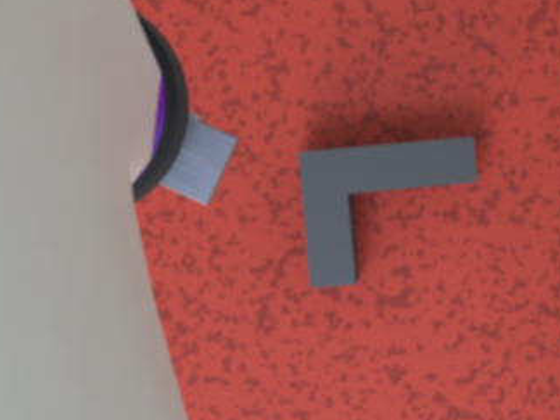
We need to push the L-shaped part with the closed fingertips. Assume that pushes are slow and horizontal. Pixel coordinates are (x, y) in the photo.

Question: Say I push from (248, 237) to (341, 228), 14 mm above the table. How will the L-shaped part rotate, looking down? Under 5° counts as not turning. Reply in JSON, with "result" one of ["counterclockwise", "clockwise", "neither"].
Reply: {"result": "counterclockwise"}
